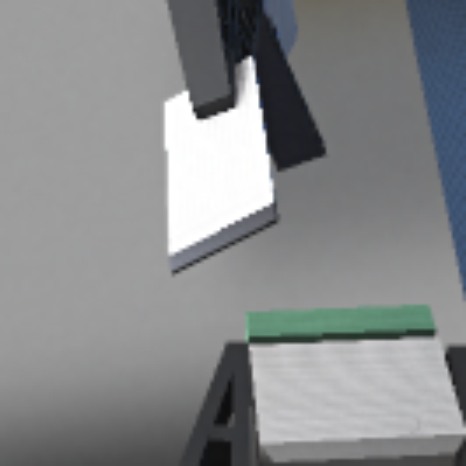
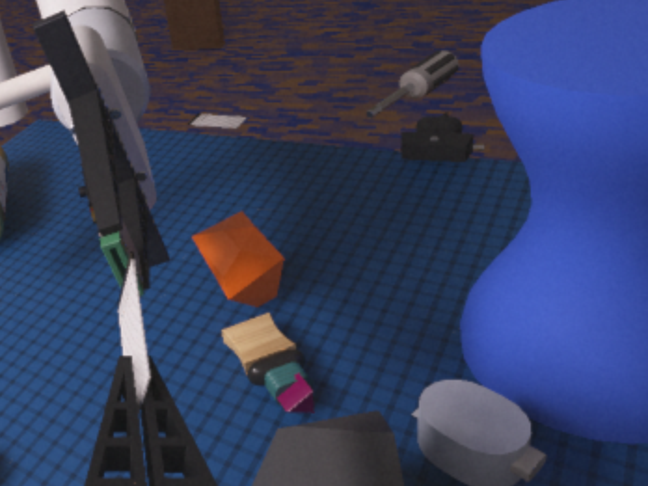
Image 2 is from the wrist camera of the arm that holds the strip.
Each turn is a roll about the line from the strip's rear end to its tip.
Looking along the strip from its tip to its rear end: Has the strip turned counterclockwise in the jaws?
Yes
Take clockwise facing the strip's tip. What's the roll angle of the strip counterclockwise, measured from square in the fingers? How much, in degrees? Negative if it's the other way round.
9.2
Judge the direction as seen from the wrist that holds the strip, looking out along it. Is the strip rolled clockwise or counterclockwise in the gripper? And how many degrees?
Clockwise, 9.2°
